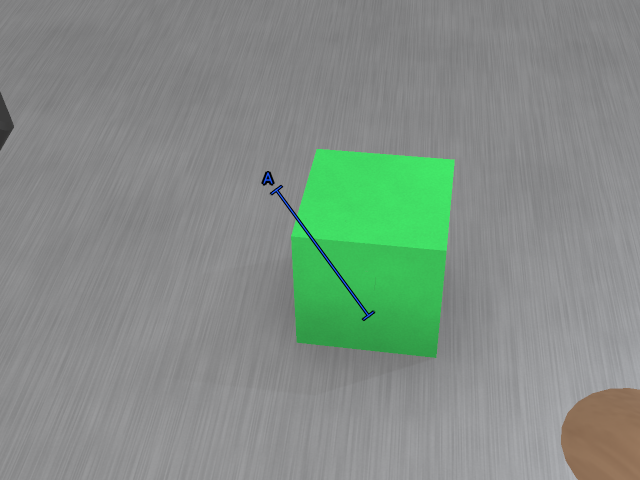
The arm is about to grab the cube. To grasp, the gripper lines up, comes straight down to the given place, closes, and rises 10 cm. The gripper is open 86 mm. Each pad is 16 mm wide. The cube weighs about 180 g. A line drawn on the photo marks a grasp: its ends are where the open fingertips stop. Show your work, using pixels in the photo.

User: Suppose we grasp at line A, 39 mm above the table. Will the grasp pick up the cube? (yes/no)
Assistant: Open fingertips: (276, 190) and (368, 315)
Way in: clear.
The fingers overlap it by 20 mm from their tips.
They meet a corner or a slope.
That's too steep for friction to hold.
Answer: no
